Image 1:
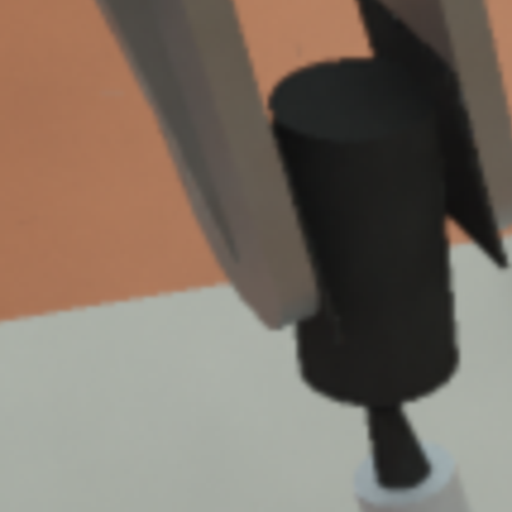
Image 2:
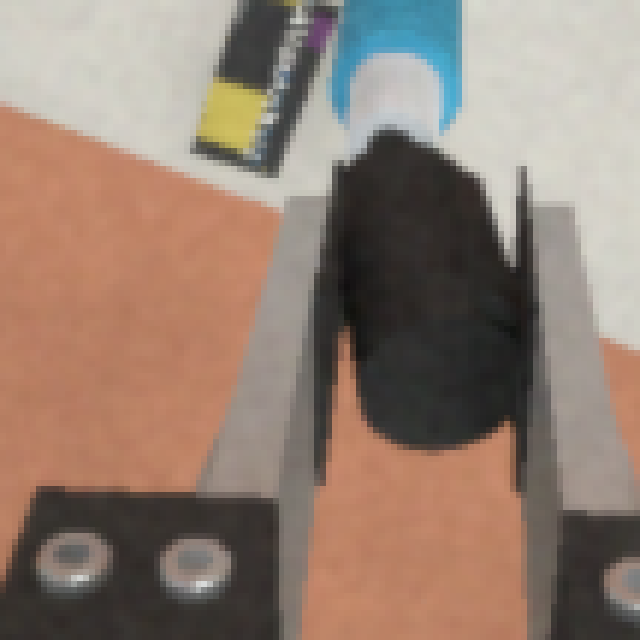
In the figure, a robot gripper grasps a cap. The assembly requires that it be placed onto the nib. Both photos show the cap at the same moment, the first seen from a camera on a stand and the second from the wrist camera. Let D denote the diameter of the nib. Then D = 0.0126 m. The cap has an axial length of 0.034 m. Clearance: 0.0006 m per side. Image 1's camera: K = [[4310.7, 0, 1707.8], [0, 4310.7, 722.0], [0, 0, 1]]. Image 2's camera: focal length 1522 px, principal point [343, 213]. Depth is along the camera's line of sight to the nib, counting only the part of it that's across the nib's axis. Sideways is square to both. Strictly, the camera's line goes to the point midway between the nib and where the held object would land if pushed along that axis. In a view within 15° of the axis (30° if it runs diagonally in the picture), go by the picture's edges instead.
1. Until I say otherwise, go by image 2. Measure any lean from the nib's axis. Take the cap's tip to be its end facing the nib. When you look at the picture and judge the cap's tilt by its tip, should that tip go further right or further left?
The tip should go further right.
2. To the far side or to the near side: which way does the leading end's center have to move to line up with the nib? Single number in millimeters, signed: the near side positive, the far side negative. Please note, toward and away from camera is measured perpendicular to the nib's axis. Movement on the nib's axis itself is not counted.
-1.0
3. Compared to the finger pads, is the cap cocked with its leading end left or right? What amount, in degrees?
10° left
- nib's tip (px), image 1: [381, 403]
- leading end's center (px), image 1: [379, 364]
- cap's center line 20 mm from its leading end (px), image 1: [363, 211]
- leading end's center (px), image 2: [397, 203]
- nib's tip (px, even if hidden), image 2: [387, 191]
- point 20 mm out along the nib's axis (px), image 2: [380, 284]
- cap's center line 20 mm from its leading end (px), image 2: [422, 303]
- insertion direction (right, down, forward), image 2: [0.07, -0.52, 0.85]
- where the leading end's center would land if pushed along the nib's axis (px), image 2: [398, 184]
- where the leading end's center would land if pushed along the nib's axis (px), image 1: [388, 394]
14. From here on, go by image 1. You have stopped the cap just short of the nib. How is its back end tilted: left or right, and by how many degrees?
Right, 10°
